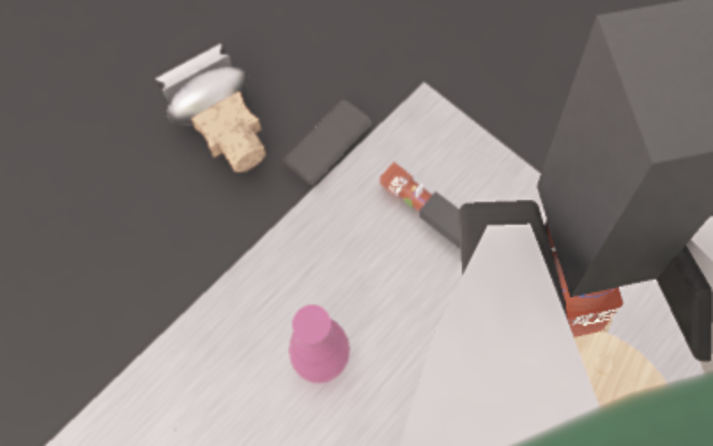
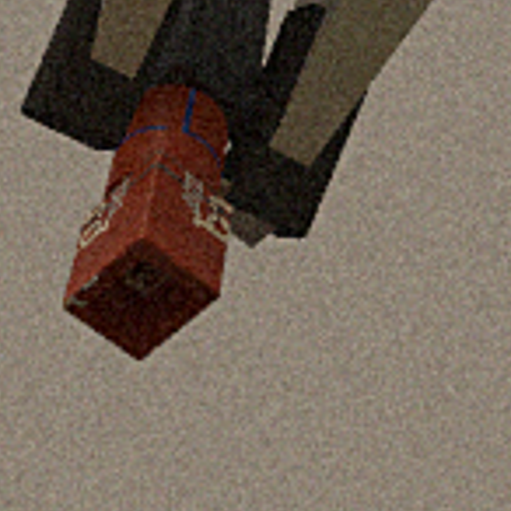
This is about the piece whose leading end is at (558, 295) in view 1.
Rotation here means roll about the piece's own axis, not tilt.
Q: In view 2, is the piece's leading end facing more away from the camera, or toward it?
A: toward
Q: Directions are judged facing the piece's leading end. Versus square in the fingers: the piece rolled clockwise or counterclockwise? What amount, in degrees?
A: clockwise, 11°
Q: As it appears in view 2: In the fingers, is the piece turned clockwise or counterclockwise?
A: clockwise
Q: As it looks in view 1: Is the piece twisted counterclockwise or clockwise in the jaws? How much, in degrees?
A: counterclockwise, 11°
